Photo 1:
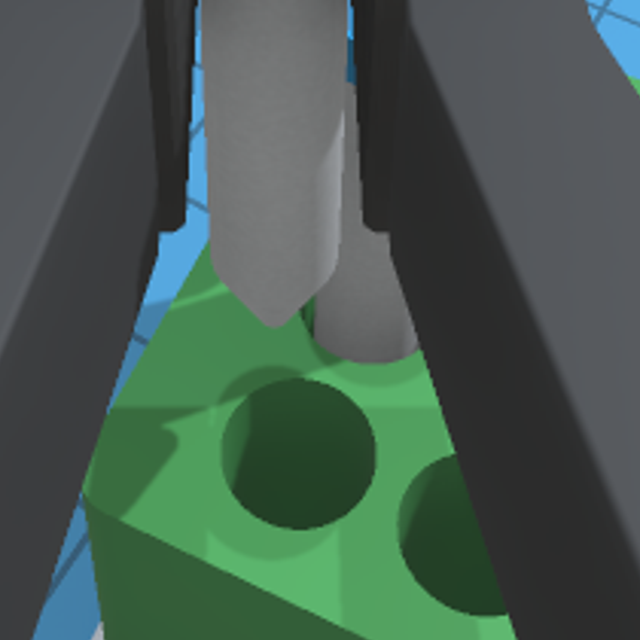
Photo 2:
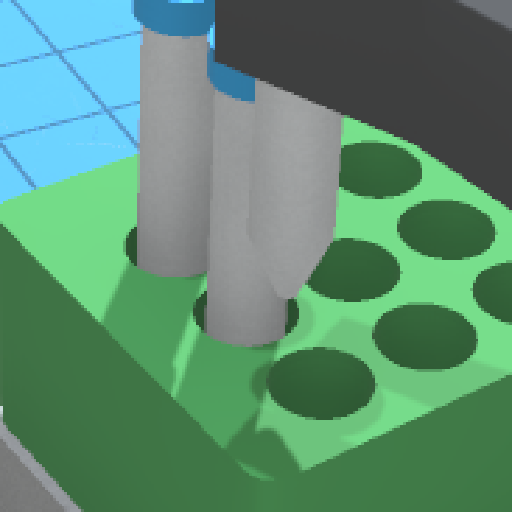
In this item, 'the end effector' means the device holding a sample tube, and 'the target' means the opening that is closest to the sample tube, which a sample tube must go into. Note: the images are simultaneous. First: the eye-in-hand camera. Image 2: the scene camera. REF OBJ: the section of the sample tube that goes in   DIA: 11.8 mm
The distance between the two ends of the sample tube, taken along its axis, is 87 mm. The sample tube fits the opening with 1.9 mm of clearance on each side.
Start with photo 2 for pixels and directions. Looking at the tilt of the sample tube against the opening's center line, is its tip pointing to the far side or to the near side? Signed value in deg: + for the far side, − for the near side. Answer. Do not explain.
0.0
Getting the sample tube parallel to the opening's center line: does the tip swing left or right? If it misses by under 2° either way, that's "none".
none
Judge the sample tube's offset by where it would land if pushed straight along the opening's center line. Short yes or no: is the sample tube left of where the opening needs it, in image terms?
Yes
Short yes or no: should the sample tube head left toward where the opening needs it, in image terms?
No
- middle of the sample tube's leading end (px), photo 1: x=274, y=313
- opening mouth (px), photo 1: x=298, y=451
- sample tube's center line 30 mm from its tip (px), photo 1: x=274, y=111
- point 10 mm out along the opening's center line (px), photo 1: x=299, y=397
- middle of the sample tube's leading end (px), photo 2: x=287, y=292
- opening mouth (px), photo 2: x=321, y=382
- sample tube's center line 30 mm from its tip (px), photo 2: x=298, y=115
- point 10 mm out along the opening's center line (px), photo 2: x=325, y=329
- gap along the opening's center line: 16 mm
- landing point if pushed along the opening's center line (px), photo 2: x=281, y=379
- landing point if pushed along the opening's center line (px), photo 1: x=274, y=403
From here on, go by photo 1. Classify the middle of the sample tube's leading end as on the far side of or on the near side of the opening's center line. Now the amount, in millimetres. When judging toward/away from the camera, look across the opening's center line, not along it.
far side, 5 mm
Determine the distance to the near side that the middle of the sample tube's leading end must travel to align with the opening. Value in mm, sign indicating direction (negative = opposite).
5
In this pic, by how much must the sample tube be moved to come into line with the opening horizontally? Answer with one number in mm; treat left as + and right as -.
-2 mm
